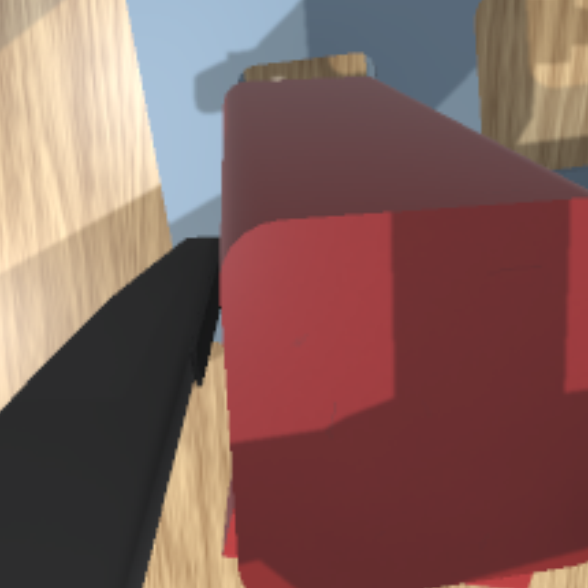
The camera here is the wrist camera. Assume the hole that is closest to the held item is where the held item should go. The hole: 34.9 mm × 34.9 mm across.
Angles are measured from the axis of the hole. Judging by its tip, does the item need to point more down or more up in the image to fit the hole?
up
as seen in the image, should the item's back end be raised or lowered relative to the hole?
it should be lowered.
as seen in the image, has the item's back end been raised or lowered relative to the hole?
it's been raised.
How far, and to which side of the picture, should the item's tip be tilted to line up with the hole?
4° to the right
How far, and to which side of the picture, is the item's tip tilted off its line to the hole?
4° to the left
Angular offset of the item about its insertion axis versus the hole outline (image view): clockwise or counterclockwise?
clockwise
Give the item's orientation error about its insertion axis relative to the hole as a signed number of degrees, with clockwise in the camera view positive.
5°
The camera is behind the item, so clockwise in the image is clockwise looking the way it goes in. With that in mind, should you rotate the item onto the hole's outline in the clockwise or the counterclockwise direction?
Rotate it in the counterclockwise direction.
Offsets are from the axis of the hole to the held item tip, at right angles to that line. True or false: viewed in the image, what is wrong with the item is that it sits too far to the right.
False
